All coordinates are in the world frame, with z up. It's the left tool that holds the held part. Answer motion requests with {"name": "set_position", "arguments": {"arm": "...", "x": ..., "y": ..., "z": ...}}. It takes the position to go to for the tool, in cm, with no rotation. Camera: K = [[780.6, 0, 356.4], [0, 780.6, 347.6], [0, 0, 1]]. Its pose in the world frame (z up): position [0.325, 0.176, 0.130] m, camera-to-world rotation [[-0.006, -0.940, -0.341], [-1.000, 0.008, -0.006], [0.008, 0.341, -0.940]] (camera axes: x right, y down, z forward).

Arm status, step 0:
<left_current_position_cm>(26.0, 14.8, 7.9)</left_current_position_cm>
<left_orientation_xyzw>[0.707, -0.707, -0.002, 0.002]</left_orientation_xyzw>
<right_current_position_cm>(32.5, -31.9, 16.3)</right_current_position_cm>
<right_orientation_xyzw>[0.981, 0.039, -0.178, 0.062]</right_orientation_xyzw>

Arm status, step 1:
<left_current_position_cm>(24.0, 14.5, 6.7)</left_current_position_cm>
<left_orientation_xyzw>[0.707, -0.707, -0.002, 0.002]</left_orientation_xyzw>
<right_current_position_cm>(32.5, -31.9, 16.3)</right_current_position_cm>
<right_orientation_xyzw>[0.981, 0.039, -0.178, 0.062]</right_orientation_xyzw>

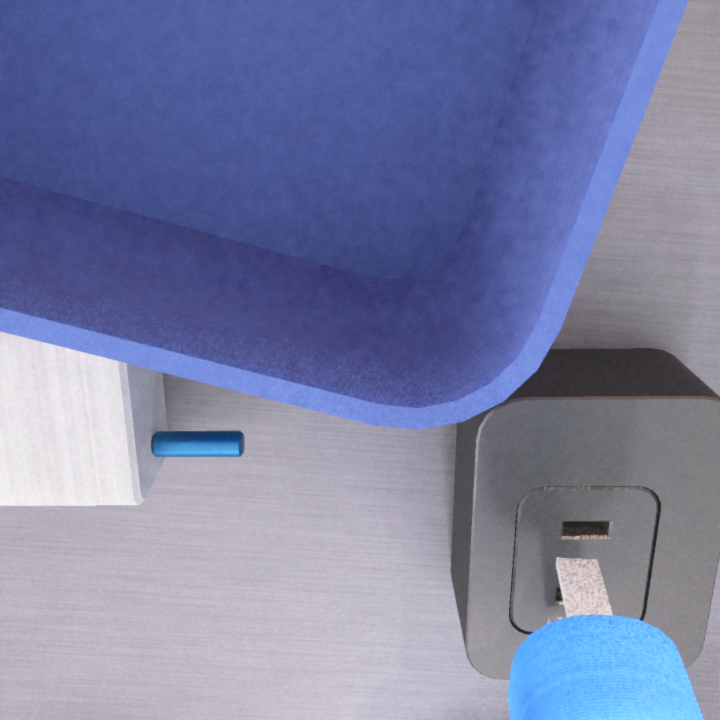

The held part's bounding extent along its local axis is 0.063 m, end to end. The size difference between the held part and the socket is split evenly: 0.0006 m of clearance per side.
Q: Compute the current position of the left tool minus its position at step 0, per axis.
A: (-2.0, -0.3, -1.2)
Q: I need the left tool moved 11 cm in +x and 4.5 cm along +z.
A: {"name": "set_position", "arguments": {"arm": "left", "x": 35.0, "y": 14.5, "z": 11.2}}
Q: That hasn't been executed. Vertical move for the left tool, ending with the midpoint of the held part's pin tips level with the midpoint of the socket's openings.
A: {"name": "set_position", "arguments": {"arm": "left", "x": 24.0, "y": 14.5, "z": 6.5}}
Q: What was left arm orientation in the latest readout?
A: [0.707, -0.707, -0.002, 0.002]
